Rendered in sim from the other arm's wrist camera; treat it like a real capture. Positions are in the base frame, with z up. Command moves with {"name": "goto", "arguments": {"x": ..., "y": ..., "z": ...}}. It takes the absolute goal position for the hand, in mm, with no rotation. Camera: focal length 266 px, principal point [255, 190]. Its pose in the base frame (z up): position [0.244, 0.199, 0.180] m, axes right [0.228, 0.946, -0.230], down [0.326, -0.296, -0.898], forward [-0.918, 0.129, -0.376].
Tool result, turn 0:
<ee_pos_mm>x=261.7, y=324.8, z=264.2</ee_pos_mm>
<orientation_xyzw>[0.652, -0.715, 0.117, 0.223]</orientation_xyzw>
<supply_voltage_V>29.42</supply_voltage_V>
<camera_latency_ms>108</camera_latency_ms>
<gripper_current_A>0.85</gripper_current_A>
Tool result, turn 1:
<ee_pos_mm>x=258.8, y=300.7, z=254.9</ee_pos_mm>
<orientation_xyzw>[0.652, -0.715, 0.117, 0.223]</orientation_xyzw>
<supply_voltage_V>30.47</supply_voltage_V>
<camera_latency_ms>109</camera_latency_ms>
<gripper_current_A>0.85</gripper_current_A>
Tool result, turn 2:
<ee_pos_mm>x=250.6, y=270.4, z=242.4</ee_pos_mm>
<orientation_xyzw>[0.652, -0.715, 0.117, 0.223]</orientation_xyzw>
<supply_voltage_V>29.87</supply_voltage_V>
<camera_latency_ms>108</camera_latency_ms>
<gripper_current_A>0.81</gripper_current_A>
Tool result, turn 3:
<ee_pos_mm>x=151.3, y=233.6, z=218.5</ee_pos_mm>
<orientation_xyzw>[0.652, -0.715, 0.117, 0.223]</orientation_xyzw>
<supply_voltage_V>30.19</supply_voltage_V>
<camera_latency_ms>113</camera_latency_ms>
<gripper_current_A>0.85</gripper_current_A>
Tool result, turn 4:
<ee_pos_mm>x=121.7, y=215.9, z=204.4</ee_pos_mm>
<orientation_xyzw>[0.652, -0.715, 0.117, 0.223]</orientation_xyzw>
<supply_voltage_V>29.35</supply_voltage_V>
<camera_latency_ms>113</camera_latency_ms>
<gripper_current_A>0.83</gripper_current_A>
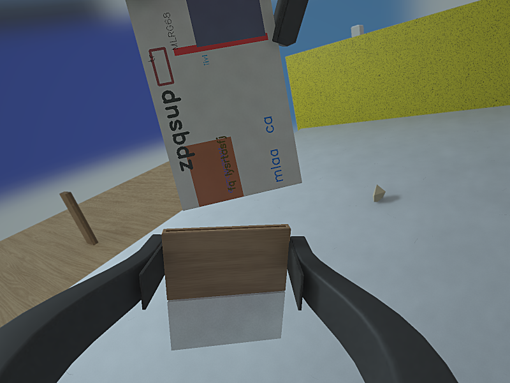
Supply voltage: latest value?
29.35 V
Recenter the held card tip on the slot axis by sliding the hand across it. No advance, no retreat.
{"name": "goto", "arguments": {"x": 121.3, "y": 209.4, "z": 206.2}}
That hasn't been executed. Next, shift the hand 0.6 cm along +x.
{"name": "goto", "arguments": {"x": 127.7, "y": 215.9, "z": 204.4}}
